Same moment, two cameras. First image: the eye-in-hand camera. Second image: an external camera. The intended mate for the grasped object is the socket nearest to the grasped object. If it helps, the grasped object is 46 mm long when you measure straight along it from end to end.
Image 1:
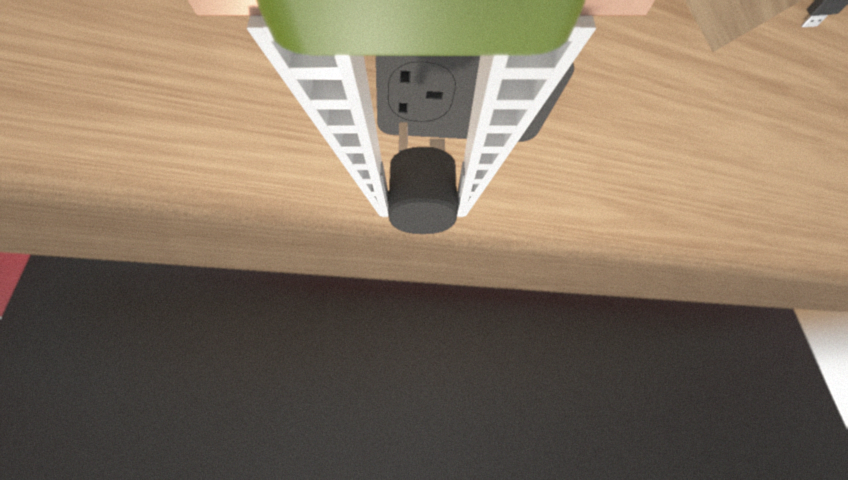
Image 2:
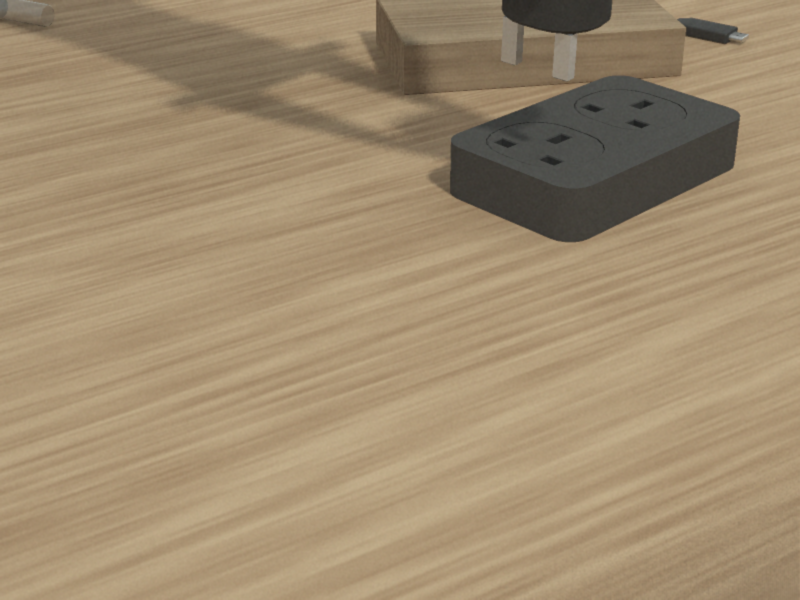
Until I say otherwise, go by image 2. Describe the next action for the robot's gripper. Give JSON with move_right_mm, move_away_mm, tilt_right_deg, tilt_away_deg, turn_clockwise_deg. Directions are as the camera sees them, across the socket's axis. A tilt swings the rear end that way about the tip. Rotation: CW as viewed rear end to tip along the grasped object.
{"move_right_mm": -1.2, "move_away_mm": 0.3, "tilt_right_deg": -1, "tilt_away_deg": 2, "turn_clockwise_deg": 6}
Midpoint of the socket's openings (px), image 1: (421, 94)
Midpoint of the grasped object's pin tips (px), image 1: (422, 140)
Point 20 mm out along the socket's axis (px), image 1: (421, 122)
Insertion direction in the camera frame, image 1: [-0.02, -0.91, 0.40]
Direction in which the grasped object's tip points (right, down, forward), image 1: [0.00, -0.93, 0.38]
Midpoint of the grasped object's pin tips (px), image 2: (552, 62)
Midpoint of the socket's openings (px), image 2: (545, 144)
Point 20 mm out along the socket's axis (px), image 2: (547, 92)
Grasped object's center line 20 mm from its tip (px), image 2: (556, 8)
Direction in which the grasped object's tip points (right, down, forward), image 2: [-0.01, 0.86, 0.52]
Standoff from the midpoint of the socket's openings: 31.1 mm
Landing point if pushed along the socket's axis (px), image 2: (548, 144)
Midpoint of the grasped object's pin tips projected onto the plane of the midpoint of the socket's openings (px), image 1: (421, 96)
